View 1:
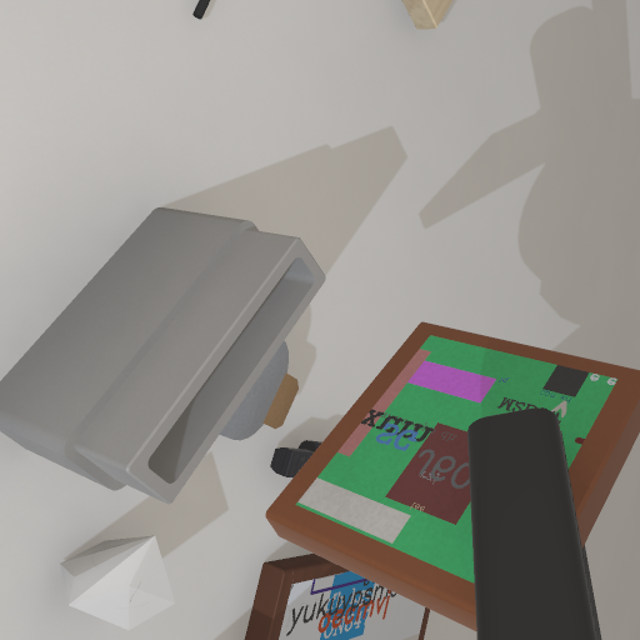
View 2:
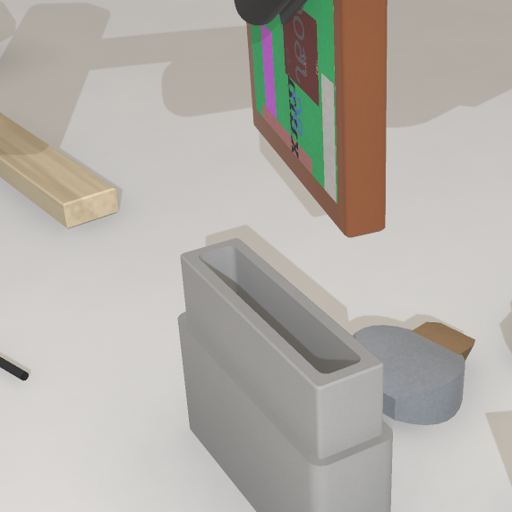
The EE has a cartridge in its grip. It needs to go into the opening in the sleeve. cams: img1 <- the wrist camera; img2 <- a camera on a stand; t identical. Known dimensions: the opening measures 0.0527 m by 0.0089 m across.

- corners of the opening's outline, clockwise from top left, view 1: (298, 253), (316, 279), (172, 486), (144, 464)
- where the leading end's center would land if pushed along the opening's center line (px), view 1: (262, 389)
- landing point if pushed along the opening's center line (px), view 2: (316, 290)
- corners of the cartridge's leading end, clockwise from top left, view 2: (255, 125), (285, 120), (383, 230), (348, 238)

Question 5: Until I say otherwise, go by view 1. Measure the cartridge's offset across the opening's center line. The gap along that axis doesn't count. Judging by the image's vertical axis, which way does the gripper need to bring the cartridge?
Up

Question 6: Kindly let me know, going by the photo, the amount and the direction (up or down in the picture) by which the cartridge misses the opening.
Down, 4.0 mm
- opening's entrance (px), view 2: (273, 303)

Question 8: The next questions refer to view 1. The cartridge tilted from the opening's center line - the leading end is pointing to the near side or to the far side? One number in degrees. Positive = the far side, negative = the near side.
2

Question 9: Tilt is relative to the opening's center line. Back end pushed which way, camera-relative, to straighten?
Away from the camera.
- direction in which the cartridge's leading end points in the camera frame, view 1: [-0.82, -0.14, 0.56]
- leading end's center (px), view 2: (313, 173)
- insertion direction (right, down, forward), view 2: [0.01, 0.84, 0.54]

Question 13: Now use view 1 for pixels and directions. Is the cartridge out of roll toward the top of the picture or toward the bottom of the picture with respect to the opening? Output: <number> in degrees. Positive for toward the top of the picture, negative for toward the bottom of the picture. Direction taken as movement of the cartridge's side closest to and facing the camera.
10

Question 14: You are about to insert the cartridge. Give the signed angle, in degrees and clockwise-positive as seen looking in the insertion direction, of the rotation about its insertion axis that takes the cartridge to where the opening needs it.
-10°
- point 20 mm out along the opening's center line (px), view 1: (311, 383)
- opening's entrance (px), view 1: (239, 362)

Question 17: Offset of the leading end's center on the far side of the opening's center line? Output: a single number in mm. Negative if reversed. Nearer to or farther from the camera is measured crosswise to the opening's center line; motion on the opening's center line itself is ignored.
9.0

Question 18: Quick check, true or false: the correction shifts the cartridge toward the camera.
True
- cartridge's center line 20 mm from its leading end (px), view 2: (309, 71)
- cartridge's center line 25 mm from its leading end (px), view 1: (461, 453)
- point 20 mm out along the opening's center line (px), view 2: (268, 213)
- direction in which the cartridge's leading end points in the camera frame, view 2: [0.02, 0.82, 0.58]
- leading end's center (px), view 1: (356, 419)

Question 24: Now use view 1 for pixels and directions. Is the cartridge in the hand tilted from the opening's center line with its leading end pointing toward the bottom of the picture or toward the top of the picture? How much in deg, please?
up, 1 degree

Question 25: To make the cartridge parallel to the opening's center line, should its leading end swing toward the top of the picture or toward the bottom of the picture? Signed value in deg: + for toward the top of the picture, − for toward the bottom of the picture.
-1
